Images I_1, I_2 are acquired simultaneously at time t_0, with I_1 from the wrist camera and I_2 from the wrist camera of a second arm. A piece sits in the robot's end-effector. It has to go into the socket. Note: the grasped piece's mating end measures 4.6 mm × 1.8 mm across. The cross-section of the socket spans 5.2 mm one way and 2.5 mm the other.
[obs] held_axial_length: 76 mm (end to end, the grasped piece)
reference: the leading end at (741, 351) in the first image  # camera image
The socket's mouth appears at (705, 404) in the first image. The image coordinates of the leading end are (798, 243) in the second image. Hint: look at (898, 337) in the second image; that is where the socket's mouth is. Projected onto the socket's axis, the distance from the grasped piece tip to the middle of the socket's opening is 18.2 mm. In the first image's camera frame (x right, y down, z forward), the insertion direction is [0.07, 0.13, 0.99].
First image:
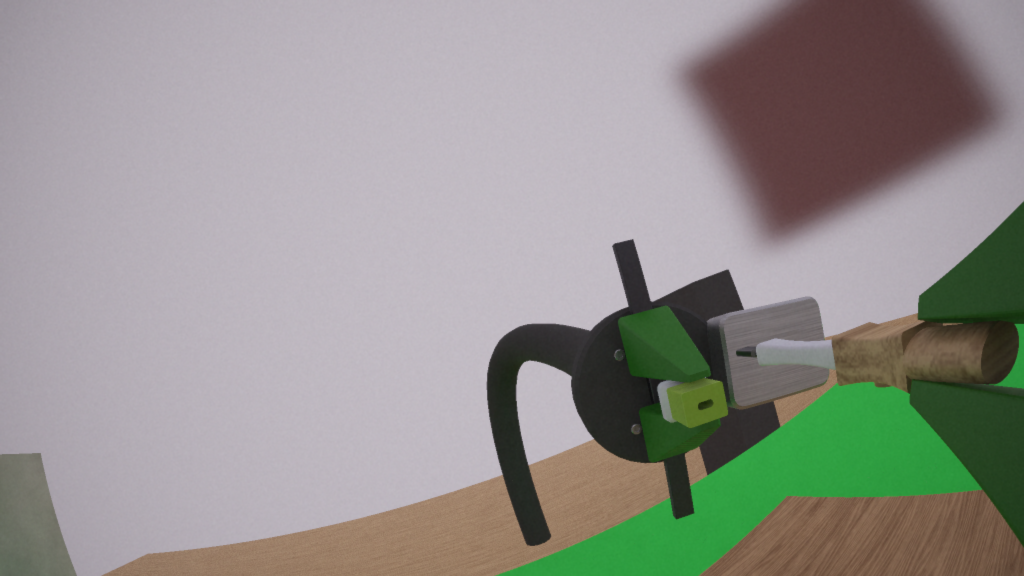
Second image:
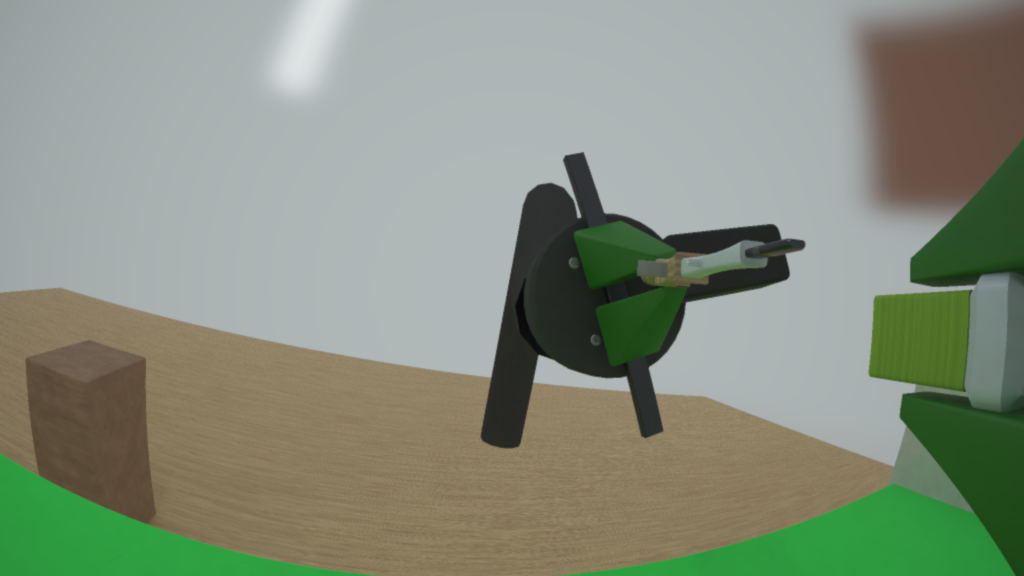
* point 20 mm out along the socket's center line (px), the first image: (734, 414)
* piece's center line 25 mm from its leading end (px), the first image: (791, 352)
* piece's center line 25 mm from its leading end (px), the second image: (730, 259)
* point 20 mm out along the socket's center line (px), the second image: (815, 332)
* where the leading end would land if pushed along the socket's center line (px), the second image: (873, 225)
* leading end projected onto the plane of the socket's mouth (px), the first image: (714, 350)
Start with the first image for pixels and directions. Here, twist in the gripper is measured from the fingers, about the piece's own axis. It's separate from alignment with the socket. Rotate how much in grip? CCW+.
-18°
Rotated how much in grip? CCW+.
+18°
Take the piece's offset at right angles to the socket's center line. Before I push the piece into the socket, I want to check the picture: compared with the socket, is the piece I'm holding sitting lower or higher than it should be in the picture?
higher
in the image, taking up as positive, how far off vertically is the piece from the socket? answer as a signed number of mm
+16.4 mm
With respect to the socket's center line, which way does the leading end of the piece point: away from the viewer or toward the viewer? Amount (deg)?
1 deg away
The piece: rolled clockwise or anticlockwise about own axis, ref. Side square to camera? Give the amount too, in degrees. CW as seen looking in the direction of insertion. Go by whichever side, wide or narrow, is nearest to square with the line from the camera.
16 deg anticlockwise
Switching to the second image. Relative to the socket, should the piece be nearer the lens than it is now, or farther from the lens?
Farther
